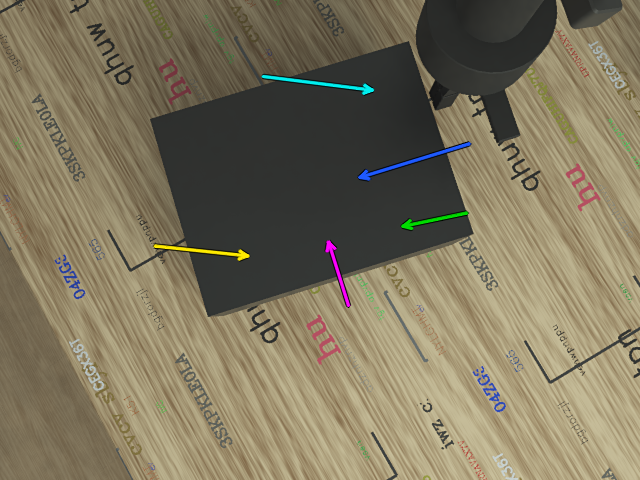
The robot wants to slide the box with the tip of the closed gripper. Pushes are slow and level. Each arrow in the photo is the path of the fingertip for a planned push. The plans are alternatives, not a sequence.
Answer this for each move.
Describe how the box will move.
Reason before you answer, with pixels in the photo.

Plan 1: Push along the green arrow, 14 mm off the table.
Center of mass: [311, 186]
Path: [466, 213] to [403, 226]
Looking along the push, its line passes 43 mm left of the center of mass.
Pushing on the left turns it clockwise.
Answer: It slides, and turns clockwise by about 5° (seen from above).

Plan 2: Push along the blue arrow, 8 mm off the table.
Center of mass: [311, 186]
Path: [469, 143] to [360, 177]
Looking along the push, its line passes 1 mm right of the center of mass.
That leaves almost no lever to turn it.
Answer: It slides along with almost no turn.

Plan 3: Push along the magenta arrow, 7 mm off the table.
Center of mass: [311, 186]
Path: [348, 305] to [328, 242]
Looking along the push, its line passes 1 mm right of the center of mass.
That leaves almost no lever to turn it.
Answer: It slides along with almost no turn.
